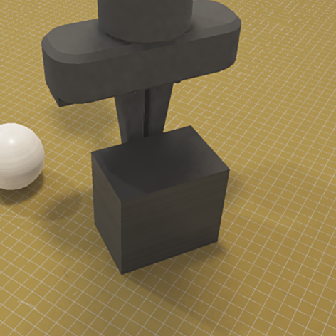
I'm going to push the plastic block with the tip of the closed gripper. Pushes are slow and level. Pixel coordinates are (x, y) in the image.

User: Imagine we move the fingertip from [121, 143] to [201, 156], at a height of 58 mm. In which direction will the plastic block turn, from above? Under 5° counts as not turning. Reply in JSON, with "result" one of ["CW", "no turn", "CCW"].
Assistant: {"result": "CW"}
